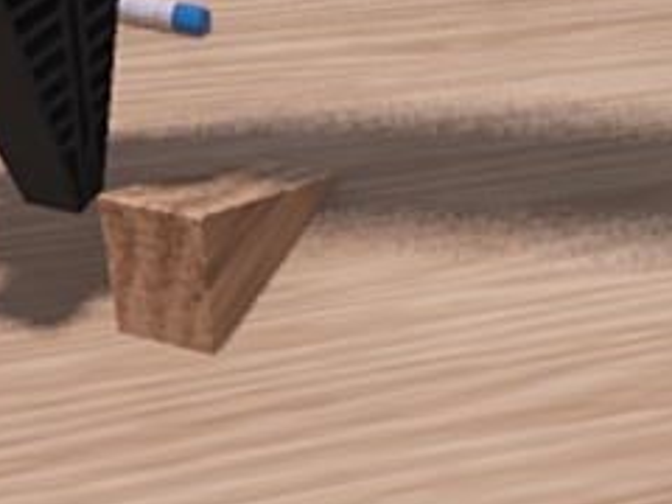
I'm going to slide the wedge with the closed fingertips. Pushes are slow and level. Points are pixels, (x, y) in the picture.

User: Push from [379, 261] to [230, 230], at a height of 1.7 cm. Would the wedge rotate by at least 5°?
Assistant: No.
